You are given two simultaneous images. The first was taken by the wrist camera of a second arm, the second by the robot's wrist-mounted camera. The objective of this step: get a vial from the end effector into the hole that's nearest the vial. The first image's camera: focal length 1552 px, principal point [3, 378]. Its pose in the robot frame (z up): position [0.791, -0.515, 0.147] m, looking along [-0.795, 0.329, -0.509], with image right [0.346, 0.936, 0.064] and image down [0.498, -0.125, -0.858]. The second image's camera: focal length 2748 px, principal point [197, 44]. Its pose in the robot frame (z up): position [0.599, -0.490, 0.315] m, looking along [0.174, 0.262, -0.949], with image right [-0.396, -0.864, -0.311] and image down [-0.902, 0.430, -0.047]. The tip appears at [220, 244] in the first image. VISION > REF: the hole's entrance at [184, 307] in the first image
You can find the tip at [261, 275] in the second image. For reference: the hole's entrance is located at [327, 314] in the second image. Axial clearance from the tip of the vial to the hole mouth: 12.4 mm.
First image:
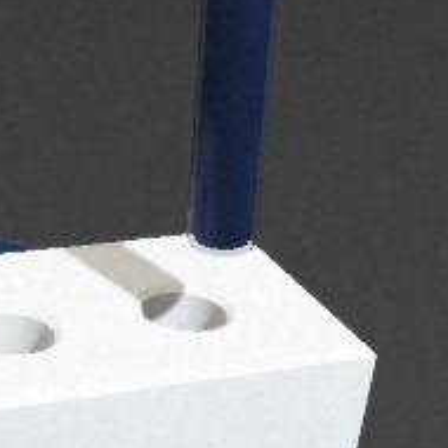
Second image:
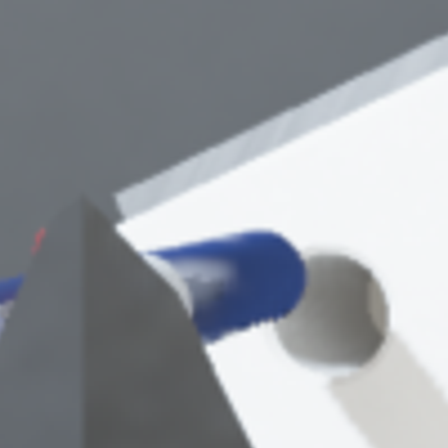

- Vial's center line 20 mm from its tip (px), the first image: [231, 103]
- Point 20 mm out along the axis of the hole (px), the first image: [202, 178]
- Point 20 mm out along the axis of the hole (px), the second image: [271, 324]
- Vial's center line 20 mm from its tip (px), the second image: [211, 289]
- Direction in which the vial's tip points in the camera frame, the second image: [0.25, 0.02, 0.97]
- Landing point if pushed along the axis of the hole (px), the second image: [296, 271]
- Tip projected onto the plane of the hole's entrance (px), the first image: [209, 323]
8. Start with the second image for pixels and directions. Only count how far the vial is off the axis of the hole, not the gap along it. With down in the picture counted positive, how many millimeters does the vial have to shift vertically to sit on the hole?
4.8 mm
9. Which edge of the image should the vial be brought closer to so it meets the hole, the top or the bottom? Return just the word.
bottom
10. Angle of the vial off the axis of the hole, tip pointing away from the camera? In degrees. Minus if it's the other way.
3
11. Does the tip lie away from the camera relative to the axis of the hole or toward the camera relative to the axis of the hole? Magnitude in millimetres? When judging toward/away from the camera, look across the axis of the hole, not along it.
Away, 2.6 mm
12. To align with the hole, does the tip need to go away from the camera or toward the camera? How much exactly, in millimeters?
Toward, 2.6 mm
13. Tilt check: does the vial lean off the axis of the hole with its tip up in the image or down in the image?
Up
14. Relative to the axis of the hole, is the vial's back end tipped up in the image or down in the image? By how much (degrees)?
Down, 2 degrees
